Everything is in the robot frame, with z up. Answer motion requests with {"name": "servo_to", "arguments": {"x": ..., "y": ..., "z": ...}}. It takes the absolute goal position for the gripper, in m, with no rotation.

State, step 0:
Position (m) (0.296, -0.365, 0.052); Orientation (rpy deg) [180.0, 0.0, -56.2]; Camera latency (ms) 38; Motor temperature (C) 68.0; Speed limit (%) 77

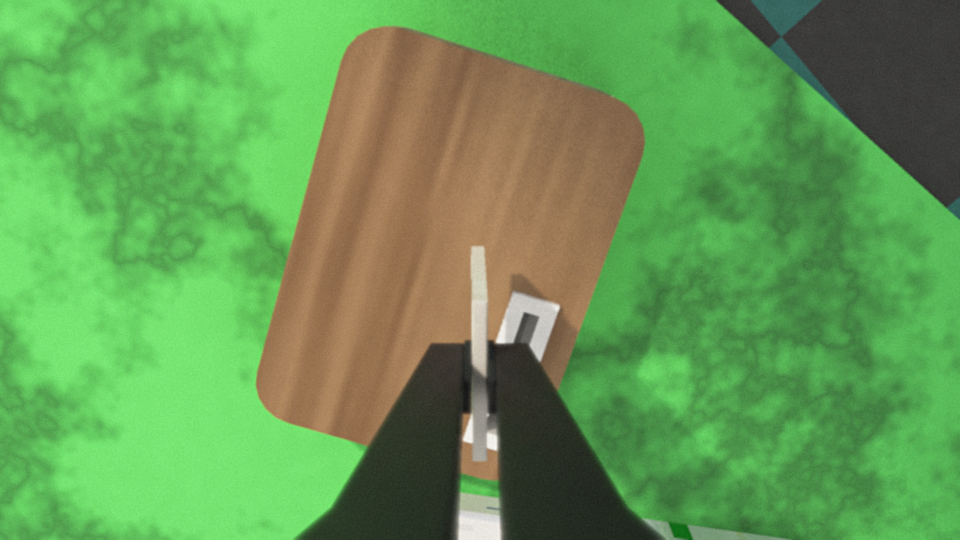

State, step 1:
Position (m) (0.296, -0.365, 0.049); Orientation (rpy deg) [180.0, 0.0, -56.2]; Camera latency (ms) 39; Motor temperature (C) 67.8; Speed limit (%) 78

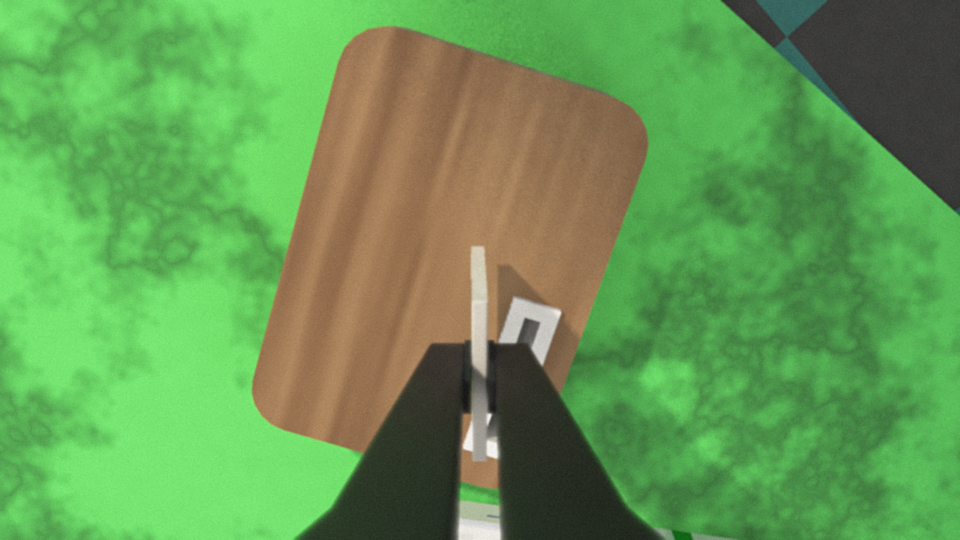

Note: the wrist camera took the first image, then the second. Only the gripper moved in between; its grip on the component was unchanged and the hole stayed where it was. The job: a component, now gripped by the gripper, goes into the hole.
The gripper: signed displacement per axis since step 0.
(0.000, 0.000, -0.003)
